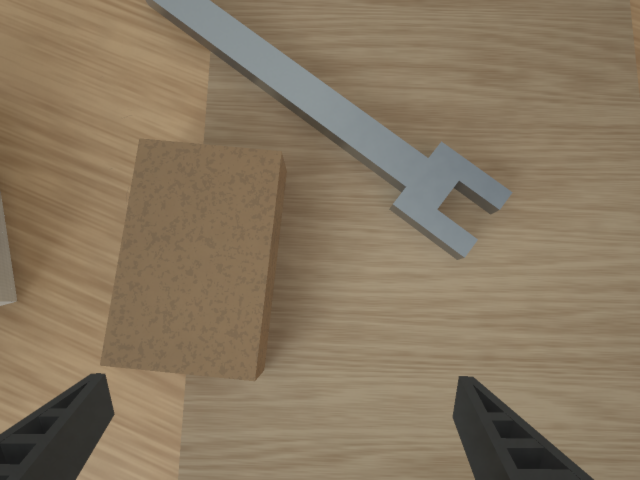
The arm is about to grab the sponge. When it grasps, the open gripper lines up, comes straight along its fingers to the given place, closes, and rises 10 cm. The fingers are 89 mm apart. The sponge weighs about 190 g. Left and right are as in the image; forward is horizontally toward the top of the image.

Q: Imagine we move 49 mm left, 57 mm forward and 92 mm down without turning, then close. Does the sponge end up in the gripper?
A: Yes

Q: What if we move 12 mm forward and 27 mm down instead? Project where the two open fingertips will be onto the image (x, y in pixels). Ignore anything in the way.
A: [155, 337] and [426, 339]

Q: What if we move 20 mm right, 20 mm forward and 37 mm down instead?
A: [223, 313] and [474, 315]
